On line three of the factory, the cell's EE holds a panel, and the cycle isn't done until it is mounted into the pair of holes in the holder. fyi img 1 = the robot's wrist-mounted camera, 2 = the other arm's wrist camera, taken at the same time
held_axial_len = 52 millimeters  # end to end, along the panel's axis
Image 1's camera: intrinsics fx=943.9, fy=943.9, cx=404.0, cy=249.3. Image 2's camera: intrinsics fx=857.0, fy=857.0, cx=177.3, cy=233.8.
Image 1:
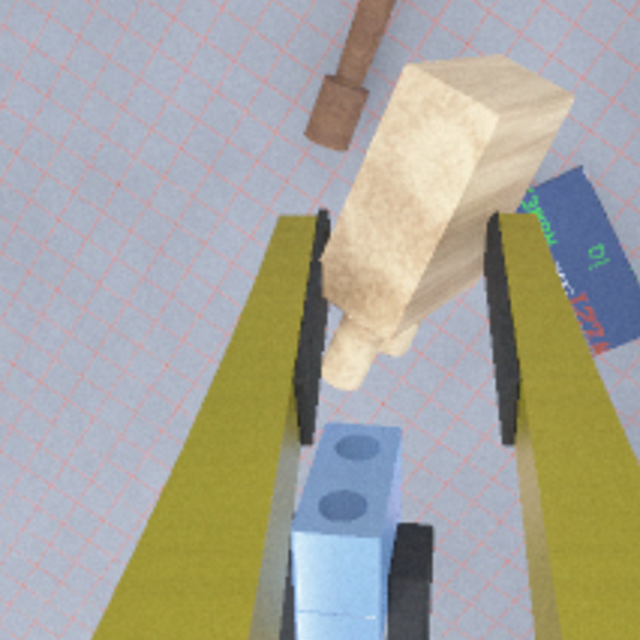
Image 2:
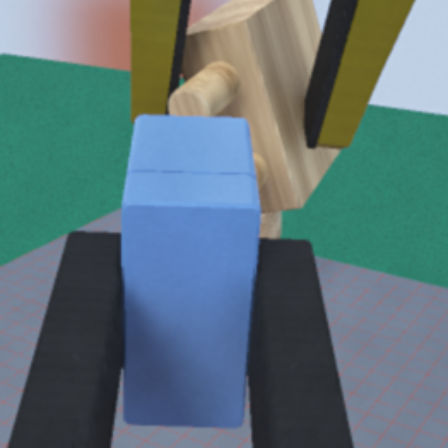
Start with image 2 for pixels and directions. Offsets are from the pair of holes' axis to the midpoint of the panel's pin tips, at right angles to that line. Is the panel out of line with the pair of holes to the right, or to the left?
right

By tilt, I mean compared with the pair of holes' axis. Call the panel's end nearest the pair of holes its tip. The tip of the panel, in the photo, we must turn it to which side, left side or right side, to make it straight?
right

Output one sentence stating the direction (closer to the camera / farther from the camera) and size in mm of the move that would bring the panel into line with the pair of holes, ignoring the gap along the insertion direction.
Move it 0.8 mm closer to the camera.

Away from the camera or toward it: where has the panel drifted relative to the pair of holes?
Away from it

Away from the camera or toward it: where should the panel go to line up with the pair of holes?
Toward it
